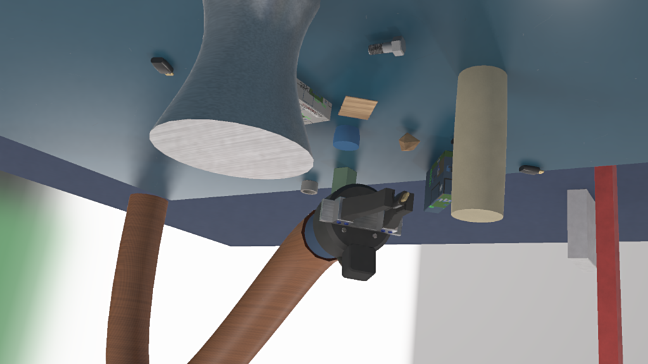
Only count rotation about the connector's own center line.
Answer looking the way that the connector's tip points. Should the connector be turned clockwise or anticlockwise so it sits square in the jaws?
clockwise
